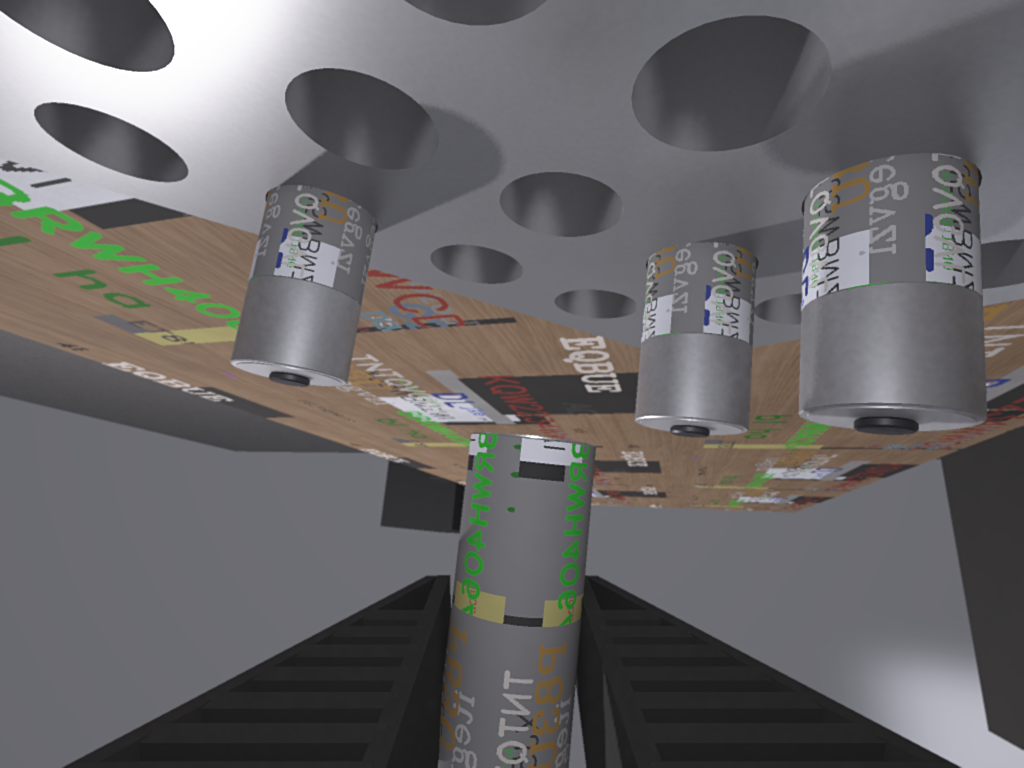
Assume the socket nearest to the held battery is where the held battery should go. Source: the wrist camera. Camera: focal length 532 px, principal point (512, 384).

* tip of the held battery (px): (533, 438)
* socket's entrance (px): (560, 208)
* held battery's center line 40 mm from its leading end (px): (504, 729)
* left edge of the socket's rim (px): (499, 201)
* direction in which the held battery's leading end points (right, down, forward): [0.11, -0.99, 0.13]
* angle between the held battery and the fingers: 72.3°
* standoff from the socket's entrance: 35.3 mm
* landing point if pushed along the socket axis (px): (559, 217)

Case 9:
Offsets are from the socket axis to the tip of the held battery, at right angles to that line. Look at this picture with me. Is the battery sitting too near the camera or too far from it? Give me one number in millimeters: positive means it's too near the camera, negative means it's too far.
-3.0 mm

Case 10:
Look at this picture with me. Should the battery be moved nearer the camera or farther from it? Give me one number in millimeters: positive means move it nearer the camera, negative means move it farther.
+3.0 mm

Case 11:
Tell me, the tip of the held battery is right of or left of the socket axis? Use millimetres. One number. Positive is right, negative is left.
-0.1

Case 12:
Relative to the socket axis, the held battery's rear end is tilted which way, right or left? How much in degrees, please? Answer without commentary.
right, 1.0°

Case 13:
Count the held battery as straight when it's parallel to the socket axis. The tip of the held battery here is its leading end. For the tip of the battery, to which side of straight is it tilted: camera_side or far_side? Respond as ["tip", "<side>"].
["tip", "camera_side"]

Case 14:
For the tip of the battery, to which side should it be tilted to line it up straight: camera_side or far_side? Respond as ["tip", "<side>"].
["tip", "far_side"]
